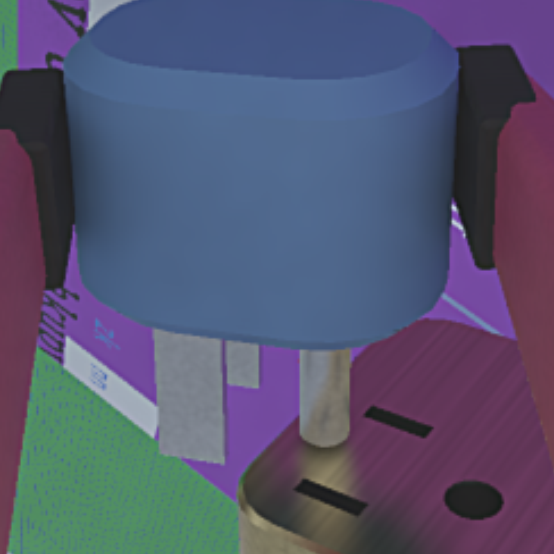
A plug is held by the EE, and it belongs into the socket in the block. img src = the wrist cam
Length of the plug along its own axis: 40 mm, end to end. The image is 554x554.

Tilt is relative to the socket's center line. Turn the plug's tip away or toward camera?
away

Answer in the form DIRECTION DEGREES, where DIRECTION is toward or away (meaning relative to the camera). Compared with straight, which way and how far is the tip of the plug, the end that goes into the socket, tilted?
toward 2

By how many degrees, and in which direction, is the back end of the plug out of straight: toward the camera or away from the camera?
2°, away from the camera

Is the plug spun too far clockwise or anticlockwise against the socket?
anticlockwise

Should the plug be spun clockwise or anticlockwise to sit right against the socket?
clockwise

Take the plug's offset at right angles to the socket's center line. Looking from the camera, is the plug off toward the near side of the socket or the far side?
Far side

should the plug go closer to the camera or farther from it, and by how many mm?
closer to the camera, 6.9 mm

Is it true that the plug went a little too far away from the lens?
Yes

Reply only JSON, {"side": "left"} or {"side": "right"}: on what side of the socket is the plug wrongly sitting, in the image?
{"side": "left"}

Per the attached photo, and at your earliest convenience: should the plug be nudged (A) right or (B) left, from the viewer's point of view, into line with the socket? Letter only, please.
A

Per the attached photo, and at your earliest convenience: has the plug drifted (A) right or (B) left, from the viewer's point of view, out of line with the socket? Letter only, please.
B
